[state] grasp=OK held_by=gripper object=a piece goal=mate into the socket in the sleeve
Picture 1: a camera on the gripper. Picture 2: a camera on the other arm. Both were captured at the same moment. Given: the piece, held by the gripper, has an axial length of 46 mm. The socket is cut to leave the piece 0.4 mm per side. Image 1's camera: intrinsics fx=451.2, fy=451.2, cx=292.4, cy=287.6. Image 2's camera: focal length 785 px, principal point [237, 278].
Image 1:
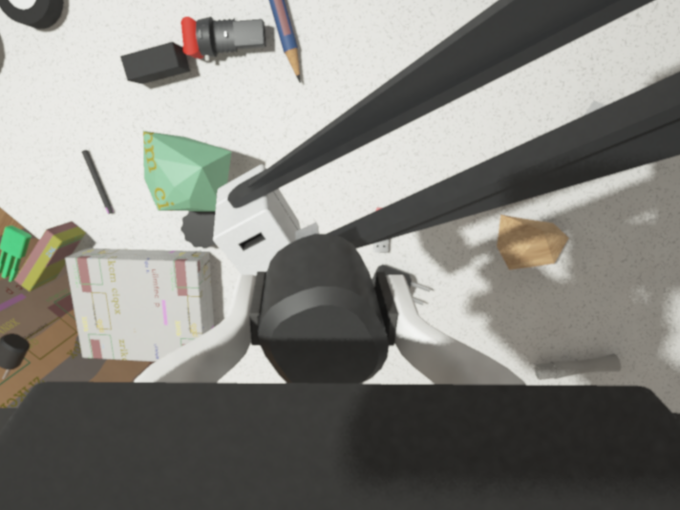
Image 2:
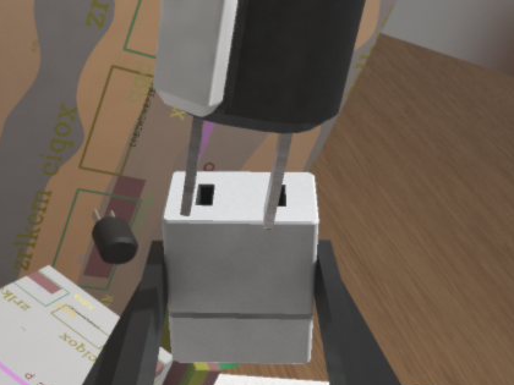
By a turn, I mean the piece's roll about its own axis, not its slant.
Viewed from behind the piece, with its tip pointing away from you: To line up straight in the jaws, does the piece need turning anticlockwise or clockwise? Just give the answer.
Clockwise

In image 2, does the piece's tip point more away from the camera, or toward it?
Away
